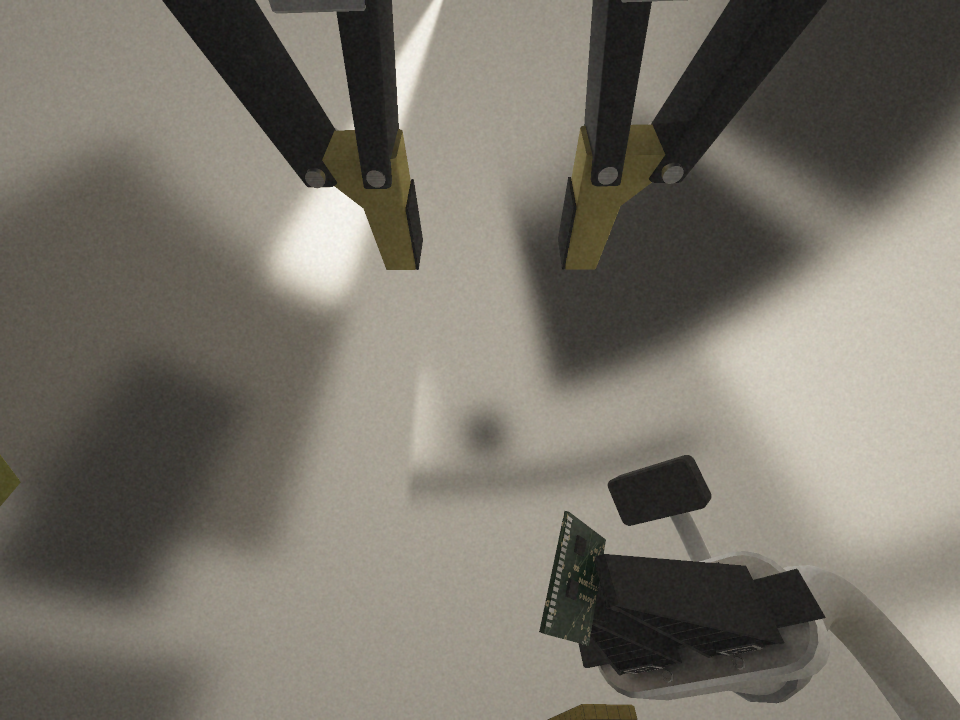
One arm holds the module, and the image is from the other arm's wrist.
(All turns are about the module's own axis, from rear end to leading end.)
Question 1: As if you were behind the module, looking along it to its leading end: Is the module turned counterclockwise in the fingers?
Yes

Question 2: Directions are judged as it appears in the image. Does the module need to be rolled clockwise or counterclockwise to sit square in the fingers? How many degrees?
28.0° counterclockwise

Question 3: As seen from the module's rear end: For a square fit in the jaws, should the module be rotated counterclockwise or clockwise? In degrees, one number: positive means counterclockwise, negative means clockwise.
-28.0

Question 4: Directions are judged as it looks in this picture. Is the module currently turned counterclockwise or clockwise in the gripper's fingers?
Clockwise
